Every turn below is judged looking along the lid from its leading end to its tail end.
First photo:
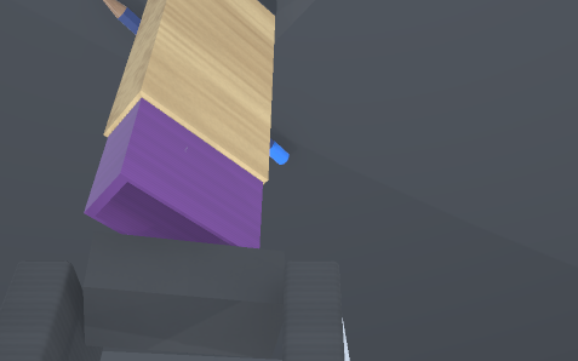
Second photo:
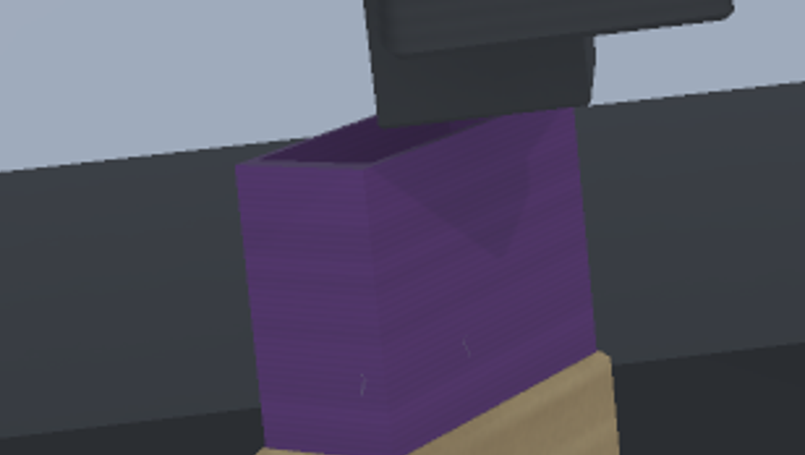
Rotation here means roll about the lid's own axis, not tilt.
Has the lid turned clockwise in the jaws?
no
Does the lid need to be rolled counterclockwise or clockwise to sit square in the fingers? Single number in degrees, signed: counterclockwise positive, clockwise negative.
-13
